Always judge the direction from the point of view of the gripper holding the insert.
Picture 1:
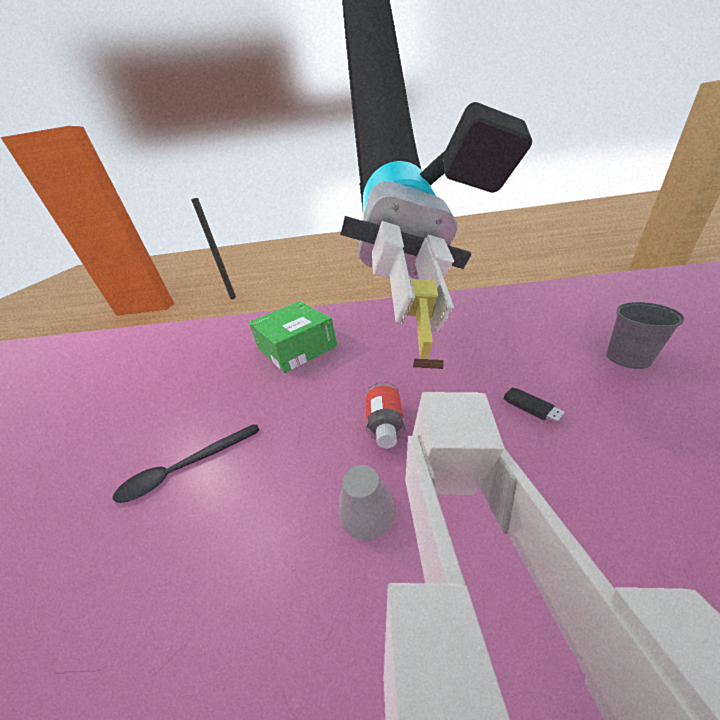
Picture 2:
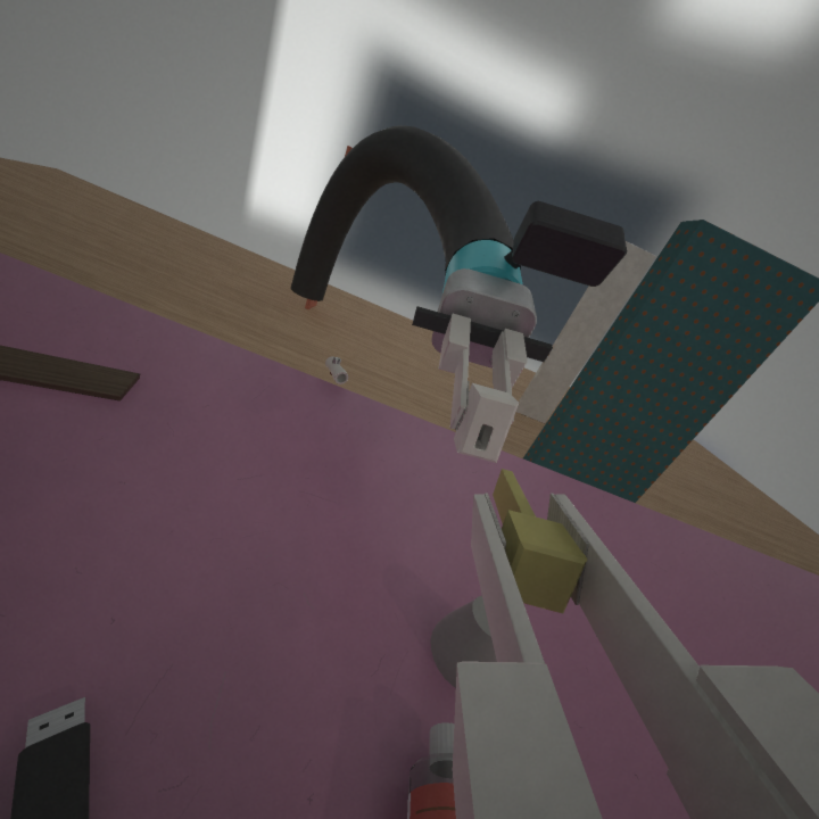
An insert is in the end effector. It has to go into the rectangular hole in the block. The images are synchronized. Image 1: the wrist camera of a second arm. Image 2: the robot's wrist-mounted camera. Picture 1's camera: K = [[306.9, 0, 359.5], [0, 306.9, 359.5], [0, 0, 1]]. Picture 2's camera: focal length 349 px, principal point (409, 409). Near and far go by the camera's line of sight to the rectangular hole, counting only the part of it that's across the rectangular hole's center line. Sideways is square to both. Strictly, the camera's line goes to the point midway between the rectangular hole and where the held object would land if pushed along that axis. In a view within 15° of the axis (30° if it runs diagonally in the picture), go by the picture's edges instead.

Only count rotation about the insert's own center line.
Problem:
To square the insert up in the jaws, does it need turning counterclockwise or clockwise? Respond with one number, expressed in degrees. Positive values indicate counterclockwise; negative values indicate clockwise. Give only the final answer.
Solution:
14
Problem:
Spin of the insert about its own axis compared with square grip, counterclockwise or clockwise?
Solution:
Clockwise
